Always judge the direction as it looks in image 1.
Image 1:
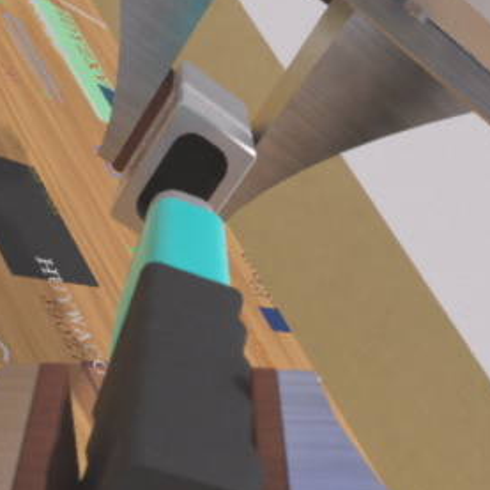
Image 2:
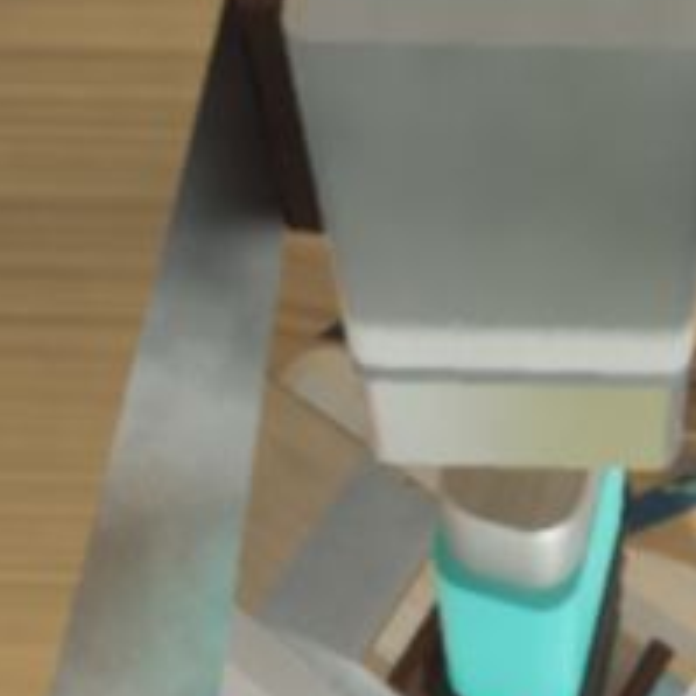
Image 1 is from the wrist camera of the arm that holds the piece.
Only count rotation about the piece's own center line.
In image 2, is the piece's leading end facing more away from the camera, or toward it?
Toward
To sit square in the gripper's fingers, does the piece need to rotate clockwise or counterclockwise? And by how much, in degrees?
Counterclockwise, 19°
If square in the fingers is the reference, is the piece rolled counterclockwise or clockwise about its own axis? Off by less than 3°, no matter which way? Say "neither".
Clockwise
